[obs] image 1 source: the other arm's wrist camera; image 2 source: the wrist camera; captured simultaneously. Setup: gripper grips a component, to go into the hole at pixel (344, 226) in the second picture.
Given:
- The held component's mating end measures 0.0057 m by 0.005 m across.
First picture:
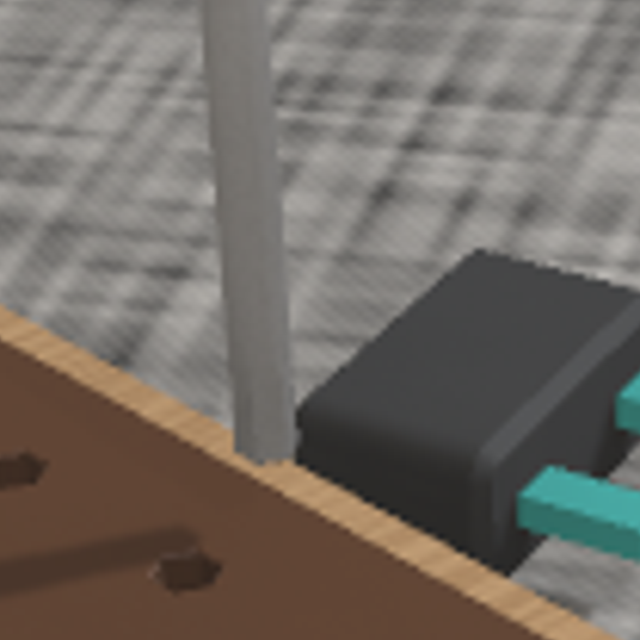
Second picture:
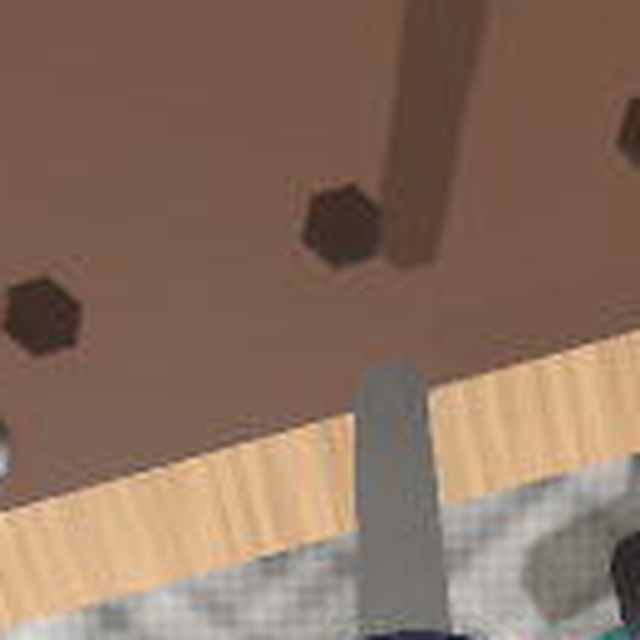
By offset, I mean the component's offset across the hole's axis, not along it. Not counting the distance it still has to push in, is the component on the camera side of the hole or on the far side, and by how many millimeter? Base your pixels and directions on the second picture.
On the far side, 10 mm.

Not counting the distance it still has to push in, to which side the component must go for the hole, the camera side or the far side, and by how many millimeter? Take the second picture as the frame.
To the camera side, 10 mm.

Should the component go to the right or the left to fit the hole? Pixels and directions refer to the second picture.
It should go to the left.

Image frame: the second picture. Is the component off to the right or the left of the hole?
It's off to the right.

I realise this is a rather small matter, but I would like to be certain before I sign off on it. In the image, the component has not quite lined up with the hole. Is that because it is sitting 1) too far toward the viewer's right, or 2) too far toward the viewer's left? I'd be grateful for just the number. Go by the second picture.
1
